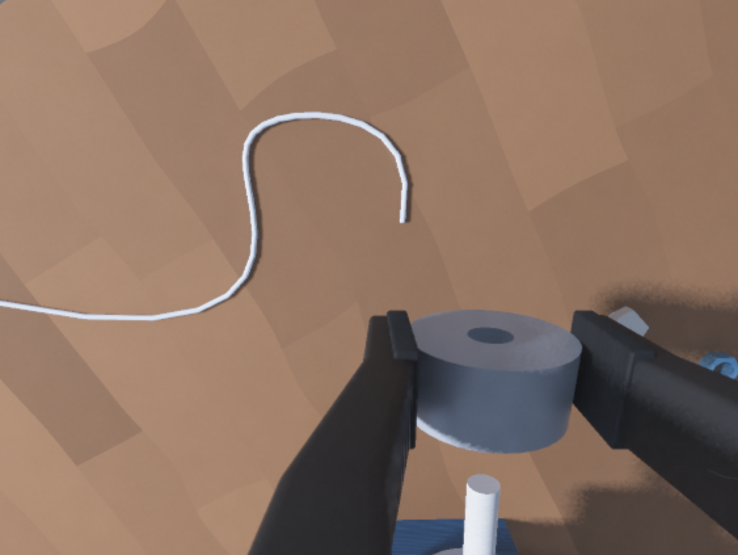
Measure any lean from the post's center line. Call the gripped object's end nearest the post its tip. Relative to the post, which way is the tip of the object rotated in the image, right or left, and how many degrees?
Left, 2 degrees

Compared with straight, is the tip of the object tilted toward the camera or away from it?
The tip is tilted 2° away from the camera.

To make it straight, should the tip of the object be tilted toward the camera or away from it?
The tip should be tilted 2° toward the camera.

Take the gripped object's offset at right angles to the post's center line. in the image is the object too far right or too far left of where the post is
too far left

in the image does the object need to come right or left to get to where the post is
right
